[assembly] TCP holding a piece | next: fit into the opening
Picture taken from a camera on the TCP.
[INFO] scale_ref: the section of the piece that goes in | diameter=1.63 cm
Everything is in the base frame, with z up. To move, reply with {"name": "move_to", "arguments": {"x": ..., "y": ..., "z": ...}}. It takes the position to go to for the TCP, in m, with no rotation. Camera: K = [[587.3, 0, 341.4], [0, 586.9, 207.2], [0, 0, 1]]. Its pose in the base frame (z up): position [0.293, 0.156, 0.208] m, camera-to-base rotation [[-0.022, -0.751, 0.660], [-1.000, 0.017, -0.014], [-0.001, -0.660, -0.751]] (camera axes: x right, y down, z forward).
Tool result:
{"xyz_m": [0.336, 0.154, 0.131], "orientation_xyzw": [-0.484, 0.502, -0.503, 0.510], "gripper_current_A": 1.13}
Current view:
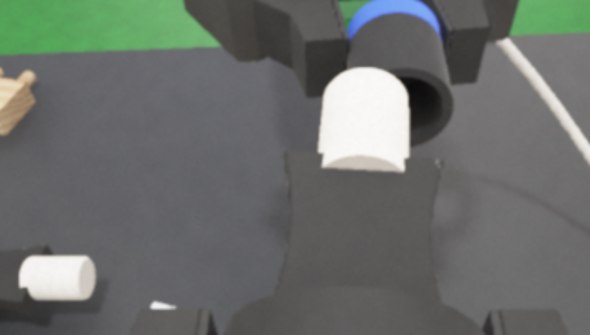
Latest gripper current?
1.13 A
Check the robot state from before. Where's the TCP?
[0.336, 0.154, 0.131]
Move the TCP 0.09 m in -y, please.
{"name": "move_to", "arguments": {"x": 0.336, "y": 0.064, "z": 0.131}}
